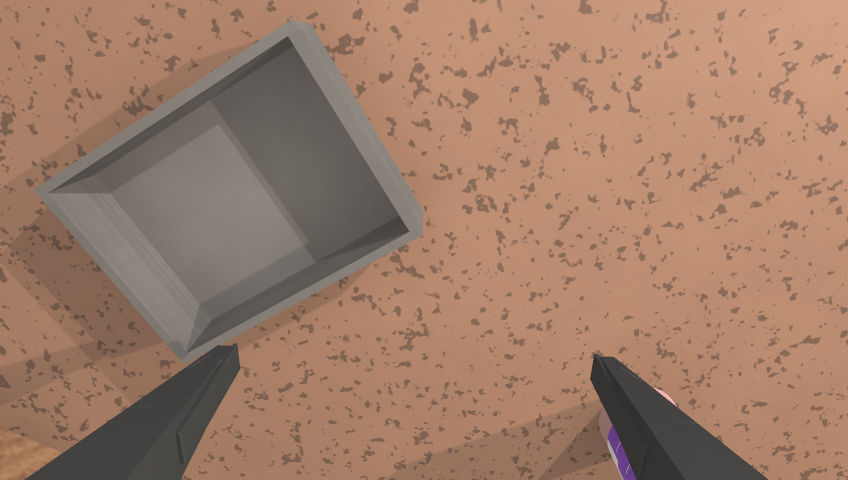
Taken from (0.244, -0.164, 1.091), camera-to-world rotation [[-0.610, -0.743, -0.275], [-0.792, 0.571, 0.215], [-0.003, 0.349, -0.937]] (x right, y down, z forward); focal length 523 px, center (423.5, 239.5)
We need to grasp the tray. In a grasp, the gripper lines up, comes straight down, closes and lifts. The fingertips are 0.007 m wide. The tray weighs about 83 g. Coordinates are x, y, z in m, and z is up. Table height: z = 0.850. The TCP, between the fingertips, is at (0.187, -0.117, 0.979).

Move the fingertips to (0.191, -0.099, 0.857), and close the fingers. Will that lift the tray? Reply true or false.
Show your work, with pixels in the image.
Open fingertips: (293, 226) and (479, 232)
Their height above the table: 0.007 m
Way in: clear.
The fingers overlap it by 0.028 m from their tips.
Width at the pads: 0.022 m
Once gripped, the pads press on it head-on.
Weight: about 83 g
Center of mass: (248, 197), 0.065 m horizontally from the middle of where it's gripped
The pads can hold that.
Answer: true
